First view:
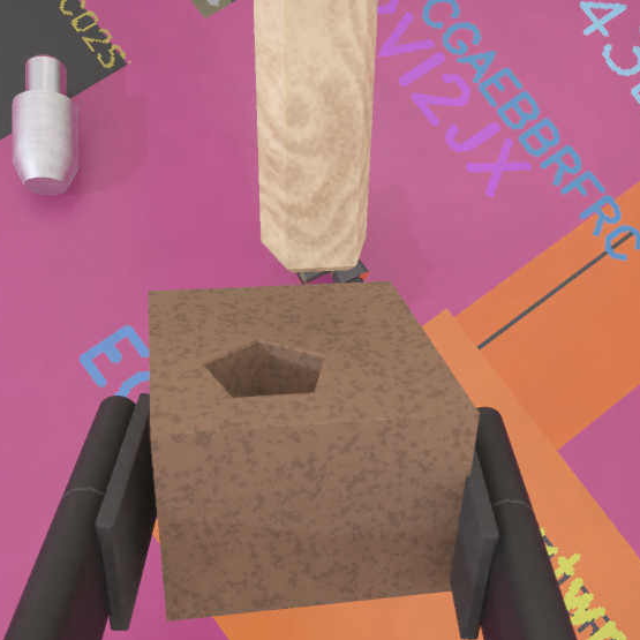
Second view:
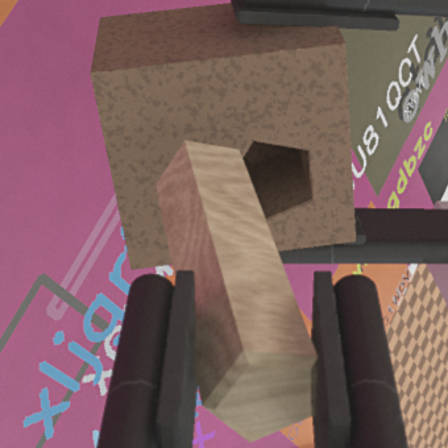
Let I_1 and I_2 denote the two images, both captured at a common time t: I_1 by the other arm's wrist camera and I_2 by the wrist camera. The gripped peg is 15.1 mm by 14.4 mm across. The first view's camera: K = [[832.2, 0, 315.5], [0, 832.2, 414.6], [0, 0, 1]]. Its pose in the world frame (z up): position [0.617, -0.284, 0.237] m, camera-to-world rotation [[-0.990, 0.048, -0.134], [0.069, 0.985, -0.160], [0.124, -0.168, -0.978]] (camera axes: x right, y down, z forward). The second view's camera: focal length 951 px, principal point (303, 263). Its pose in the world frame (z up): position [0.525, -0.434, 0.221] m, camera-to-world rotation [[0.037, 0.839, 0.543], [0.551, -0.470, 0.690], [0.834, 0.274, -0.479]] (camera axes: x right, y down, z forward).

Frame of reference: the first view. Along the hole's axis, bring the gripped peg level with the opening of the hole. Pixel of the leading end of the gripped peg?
(313, 326)

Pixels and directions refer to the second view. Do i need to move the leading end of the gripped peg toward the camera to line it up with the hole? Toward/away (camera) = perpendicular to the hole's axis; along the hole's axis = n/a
No

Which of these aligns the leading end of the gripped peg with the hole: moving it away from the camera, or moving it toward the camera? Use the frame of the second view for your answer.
Away

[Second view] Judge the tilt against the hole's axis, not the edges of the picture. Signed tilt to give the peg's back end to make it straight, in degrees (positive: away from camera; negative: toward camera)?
-2°

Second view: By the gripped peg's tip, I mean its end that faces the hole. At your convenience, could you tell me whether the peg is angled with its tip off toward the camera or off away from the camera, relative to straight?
Toward

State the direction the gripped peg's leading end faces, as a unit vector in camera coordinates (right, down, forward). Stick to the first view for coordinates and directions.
[-0.01, 0.80, 0.60]

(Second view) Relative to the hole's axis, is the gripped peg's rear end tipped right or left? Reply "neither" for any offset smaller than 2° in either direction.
Right

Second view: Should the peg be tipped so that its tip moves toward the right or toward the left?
Its tip should move toward the right.

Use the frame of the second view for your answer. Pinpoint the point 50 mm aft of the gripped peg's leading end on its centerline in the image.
(257, 362)

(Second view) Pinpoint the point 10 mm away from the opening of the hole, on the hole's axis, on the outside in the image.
(277, 206)

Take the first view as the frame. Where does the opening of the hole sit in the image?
(267, 368)

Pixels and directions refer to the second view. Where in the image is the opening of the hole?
(272, 180)

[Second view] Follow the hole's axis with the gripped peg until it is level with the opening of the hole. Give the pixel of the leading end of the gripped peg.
(200, 146)

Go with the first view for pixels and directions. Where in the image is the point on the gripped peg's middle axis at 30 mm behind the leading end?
(318, 25)

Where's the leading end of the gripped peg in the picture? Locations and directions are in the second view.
(202, 175)

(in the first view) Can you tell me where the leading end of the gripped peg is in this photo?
(315, 254)

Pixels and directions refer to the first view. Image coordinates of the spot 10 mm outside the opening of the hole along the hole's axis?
(267, 299)

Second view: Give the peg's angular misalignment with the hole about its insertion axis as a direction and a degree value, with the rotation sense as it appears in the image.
clockwise 3 deg

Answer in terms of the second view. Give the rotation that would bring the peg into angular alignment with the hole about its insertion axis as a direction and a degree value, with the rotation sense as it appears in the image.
anticlockwise 3 deg
